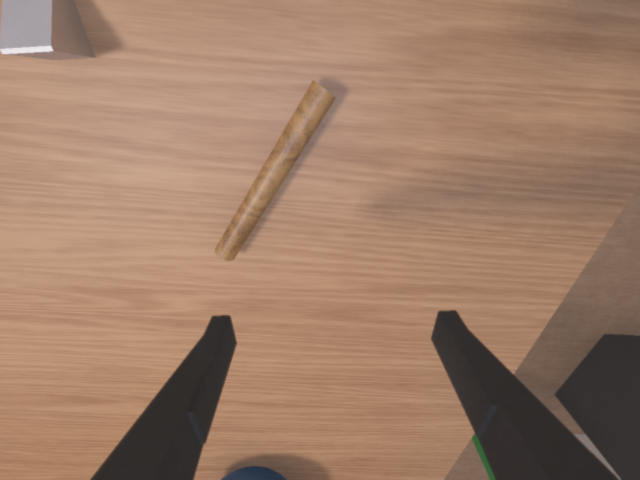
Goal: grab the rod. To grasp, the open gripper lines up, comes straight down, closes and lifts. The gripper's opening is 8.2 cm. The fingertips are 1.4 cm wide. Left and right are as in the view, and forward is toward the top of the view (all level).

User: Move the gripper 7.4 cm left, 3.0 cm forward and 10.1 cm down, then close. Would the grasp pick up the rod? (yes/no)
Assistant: no

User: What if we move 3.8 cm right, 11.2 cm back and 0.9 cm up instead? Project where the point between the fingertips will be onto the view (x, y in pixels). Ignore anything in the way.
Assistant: (394, 477)

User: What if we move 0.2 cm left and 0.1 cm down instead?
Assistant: (328, 325)
